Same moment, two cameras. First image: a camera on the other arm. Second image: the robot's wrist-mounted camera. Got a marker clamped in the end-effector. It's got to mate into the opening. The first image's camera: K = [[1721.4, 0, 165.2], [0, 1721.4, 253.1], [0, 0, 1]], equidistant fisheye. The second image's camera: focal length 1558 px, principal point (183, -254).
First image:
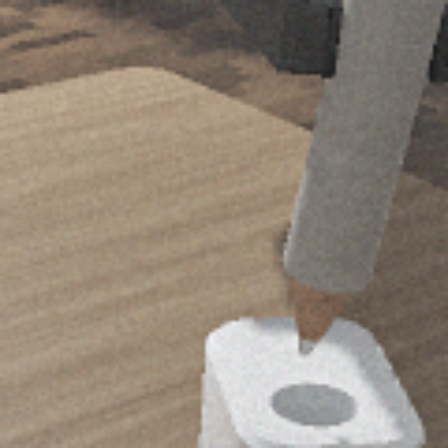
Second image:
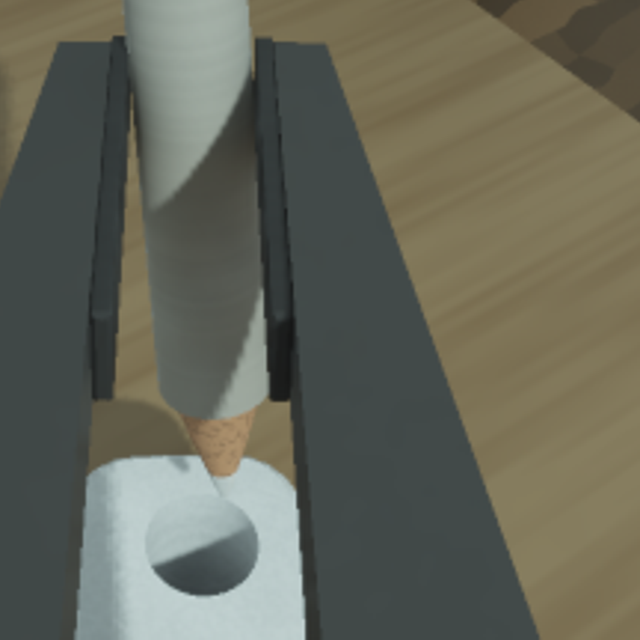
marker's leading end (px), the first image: (304, 354)
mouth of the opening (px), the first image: (314, 404)
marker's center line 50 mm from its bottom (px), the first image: (382, 49)
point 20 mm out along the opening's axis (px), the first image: (325, 282)
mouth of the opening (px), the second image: (202, 543)
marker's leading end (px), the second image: (224, 493)
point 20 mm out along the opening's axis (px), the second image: (209, 420)
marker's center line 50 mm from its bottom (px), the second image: (193, 98)
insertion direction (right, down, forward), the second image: [-0.03, 0.90, 0.44]
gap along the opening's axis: 8.4 mm
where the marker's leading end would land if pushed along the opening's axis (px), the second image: (221, 543)
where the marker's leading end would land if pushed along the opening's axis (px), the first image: (299, 405)

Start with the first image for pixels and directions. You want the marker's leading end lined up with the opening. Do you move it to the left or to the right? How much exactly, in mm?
right, 2.2 mm

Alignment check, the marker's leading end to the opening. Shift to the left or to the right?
right

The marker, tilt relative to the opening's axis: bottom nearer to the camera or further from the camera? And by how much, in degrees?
further, 7.8 degrees

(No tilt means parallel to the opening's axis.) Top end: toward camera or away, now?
toward

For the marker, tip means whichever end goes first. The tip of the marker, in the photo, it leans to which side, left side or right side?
left

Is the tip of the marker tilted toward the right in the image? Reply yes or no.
no

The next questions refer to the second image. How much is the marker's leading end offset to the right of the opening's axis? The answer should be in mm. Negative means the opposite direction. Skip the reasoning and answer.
+2.2

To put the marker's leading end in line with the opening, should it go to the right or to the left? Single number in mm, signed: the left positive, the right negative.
+2.2

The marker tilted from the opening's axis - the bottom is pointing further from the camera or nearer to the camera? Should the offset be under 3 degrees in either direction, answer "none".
nearer

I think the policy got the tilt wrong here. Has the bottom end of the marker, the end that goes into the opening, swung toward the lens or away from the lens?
toward

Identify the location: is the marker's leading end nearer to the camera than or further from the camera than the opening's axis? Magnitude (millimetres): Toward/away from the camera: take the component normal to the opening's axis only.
further, 0.2 mm
